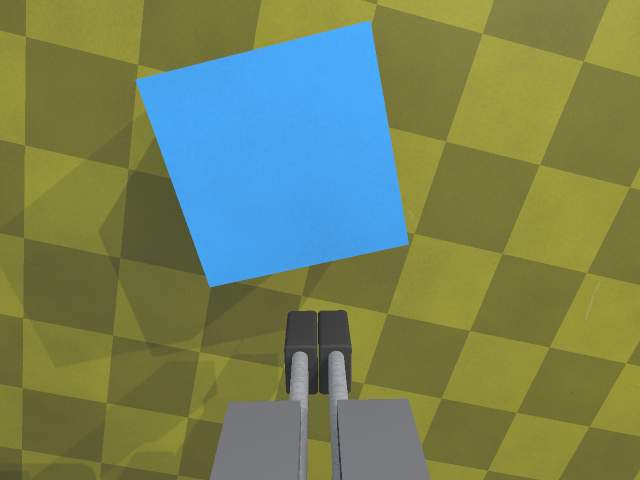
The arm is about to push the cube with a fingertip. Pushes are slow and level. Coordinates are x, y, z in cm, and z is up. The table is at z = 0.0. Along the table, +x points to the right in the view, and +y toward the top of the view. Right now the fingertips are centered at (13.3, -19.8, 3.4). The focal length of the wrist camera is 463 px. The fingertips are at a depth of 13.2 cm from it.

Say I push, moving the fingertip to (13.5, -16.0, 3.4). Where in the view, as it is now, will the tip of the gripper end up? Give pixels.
(327, 203)

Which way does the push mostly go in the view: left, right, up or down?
up

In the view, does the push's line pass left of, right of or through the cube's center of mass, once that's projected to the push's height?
Right of it

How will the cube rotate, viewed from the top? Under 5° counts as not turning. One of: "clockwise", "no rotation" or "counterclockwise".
counterclockwise

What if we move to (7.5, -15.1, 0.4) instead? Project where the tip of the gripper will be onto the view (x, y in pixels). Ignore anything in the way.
(127, 147)

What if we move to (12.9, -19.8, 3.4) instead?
(303, 332)
